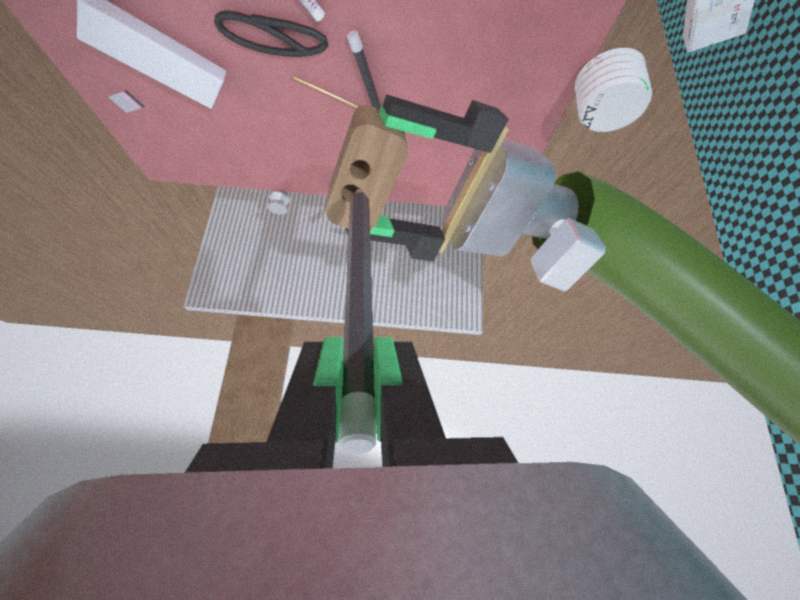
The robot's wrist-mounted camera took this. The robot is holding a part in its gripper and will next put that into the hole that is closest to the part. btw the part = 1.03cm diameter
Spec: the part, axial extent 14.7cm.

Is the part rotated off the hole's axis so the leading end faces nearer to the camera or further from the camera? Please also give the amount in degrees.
0°

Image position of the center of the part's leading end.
(359, 188)

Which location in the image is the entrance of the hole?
(360, 170)

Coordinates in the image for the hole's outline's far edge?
(360, 179)

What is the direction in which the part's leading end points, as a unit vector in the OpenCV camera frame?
[-0.06, -0.68, 0.73]

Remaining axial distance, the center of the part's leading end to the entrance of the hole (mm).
22.7 mm

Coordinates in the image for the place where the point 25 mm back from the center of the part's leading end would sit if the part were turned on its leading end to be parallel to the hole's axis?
(359, 212)

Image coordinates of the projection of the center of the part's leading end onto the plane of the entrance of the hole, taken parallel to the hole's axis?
(359, 170)
